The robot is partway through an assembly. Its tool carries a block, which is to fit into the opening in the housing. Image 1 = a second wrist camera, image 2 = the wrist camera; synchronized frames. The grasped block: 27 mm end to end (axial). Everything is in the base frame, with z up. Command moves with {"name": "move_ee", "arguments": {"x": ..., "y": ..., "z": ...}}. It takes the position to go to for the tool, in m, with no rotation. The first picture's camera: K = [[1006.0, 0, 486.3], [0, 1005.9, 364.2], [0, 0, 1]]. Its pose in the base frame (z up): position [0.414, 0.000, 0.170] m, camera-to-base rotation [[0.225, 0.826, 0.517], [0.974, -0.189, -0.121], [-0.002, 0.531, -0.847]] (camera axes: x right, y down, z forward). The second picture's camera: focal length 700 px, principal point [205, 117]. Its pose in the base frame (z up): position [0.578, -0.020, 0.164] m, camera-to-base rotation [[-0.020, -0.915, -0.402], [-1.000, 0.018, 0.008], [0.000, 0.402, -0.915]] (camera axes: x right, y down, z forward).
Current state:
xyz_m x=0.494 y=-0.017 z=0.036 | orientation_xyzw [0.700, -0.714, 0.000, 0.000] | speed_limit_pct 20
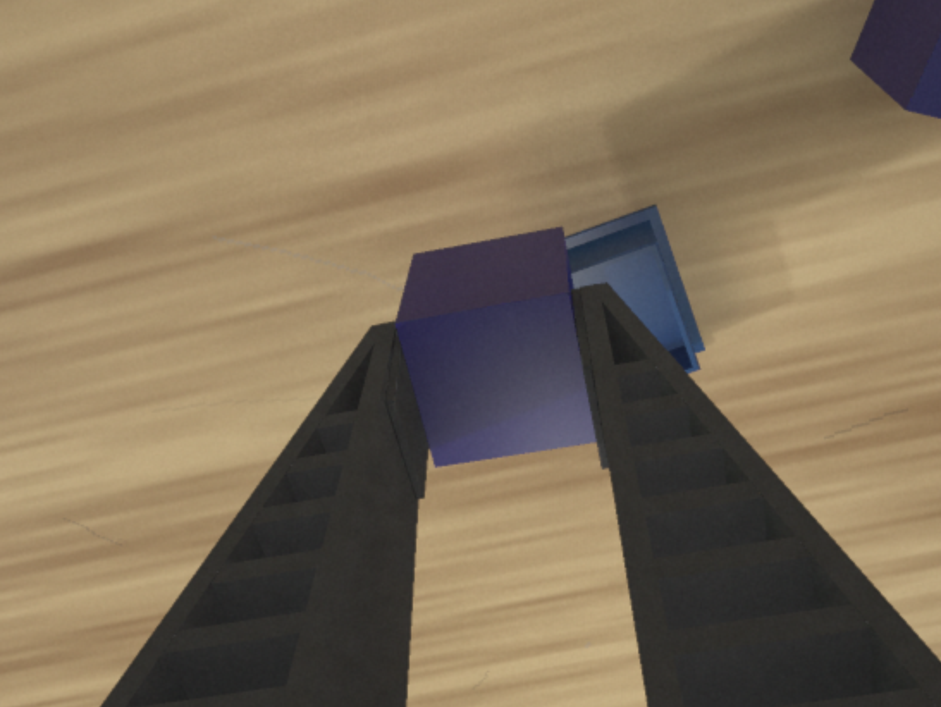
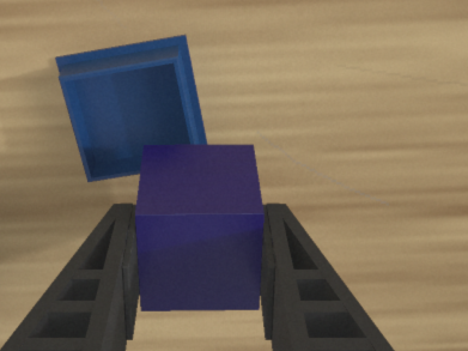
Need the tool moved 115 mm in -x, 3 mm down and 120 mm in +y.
{"name": "move_ee", "arguments": {"x": 0.379, "y": 0.103, "z": 0.033}}

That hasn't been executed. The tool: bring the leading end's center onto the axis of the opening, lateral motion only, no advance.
{"name": "move_ee", "arguments": {"x": 0.508, "y": -0.001, "z": 0.036}}
